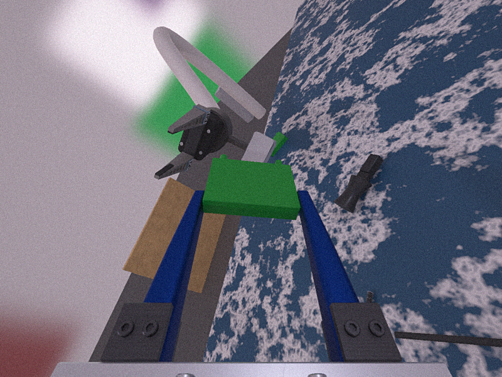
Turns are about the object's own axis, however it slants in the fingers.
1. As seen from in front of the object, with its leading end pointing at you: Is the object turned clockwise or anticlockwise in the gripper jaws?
Anticlockwise

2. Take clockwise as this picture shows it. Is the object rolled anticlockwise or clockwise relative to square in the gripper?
Clockwise

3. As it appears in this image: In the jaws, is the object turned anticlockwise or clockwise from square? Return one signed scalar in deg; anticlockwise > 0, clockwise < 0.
-7

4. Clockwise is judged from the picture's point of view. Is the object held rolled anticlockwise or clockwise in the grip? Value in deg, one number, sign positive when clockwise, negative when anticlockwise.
7

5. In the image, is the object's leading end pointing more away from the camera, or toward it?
Away
